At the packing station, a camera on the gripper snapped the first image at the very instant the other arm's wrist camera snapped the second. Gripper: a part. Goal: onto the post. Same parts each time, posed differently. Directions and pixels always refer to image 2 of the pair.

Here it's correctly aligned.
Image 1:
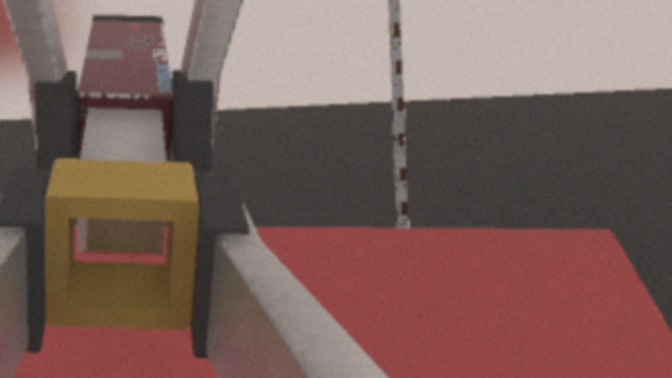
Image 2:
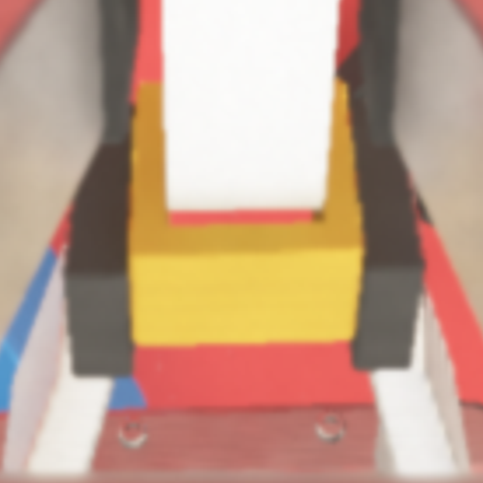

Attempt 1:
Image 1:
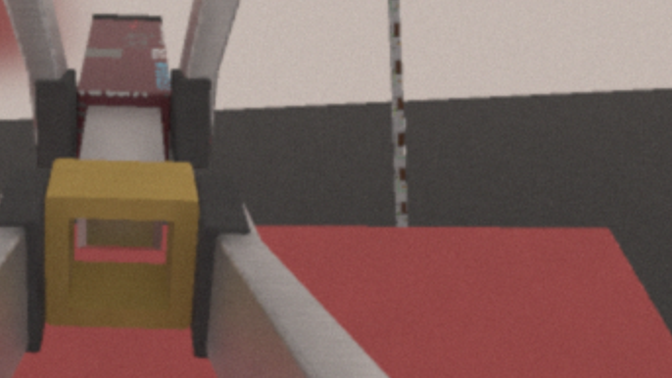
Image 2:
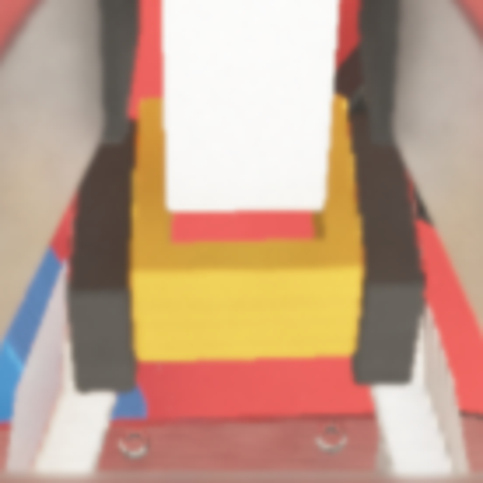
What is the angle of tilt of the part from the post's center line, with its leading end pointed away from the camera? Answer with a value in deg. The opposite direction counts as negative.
0.0
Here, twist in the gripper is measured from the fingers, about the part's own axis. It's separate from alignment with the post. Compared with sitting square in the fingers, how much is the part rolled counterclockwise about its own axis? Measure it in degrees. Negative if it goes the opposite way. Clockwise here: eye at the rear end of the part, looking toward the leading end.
0.0
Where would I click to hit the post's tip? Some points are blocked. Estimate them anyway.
(243, 159)

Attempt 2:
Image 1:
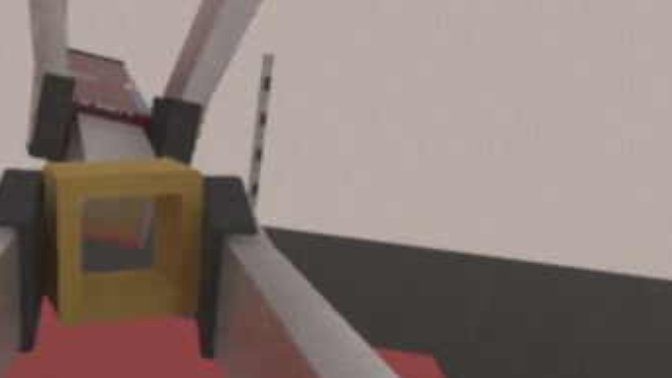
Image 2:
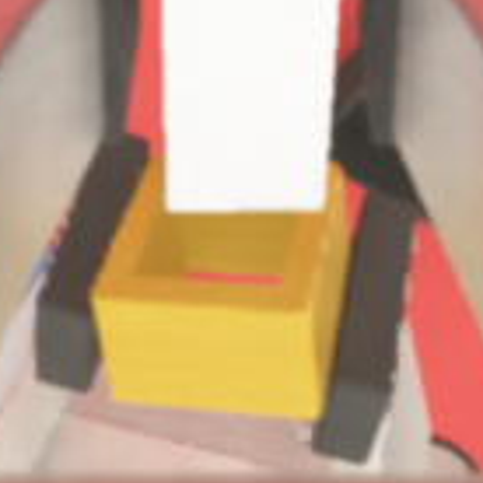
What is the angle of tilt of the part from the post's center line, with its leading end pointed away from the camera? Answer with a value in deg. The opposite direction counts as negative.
+10.8
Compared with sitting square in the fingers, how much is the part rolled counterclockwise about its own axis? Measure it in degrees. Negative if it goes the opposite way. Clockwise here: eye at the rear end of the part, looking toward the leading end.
+2.1
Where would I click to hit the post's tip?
(243, 159)

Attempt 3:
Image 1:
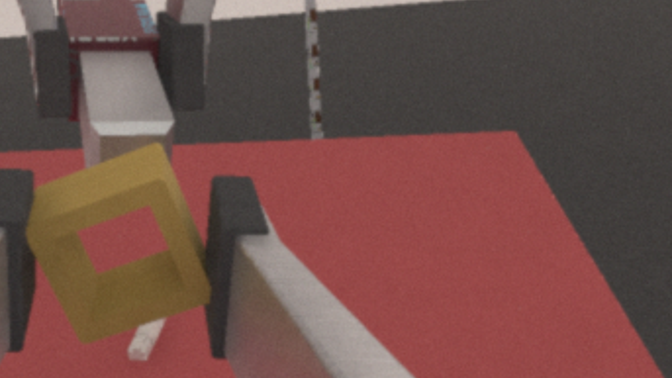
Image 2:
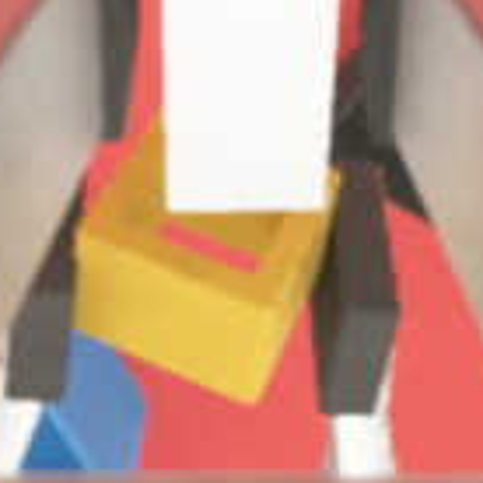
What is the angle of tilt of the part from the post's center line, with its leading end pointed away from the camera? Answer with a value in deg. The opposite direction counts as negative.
+6.0
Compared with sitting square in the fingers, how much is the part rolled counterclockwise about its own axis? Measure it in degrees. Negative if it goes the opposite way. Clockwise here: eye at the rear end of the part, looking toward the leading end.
+24.1
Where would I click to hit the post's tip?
(243, 159)
